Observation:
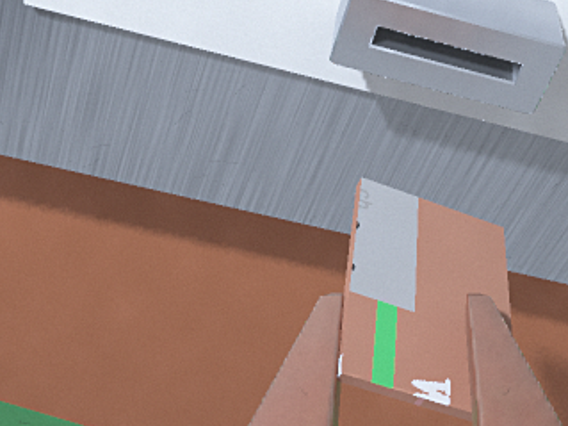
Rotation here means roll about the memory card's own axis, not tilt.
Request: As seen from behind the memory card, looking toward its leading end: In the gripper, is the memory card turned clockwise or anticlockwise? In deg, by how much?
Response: 25° clockwise
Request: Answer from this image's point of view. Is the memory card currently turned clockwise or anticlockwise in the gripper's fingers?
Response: Clockwise
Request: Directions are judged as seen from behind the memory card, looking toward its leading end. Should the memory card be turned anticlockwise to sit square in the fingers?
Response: Yes
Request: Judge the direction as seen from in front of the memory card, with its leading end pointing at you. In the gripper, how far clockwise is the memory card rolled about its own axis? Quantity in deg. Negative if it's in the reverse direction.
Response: -25
